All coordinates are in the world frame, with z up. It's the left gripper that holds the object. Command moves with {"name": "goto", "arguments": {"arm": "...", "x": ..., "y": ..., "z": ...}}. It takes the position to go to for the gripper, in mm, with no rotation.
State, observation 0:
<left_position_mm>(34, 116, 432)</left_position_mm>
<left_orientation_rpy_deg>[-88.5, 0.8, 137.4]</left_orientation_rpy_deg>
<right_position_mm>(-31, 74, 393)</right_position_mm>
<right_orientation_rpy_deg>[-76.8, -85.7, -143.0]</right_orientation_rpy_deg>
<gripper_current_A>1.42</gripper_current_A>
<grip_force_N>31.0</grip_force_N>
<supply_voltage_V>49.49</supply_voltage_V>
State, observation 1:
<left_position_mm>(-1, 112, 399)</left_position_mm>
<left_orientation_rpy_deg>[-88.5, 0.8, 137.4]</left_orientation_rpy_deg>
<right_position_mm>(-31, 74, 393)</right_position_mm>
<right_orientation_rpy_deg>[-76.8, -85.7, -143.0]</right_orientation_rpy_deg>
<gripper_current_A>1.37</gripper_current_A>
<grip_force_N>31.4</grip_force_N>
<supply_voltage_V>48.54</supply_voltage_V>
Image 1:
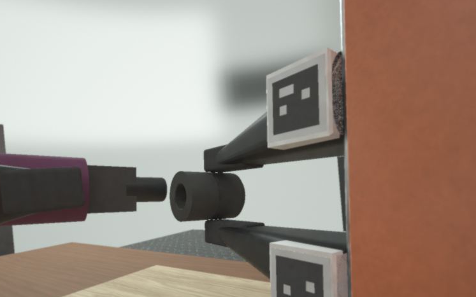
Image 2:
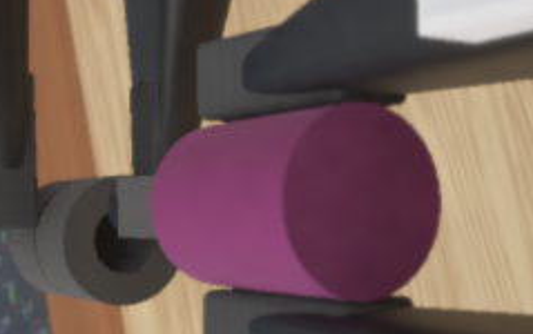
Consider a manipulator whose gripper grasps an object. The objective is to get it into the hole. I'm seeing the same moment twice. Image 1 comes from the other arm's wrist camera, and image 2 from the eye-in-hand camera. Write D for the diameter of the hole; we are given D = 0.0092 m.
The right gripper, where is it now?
(-31, 74, 393)

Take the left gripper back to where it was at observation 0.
{"name": "goto", "arguments": {"arm": "left", "x": 34, "y": 116, "z": 432}}
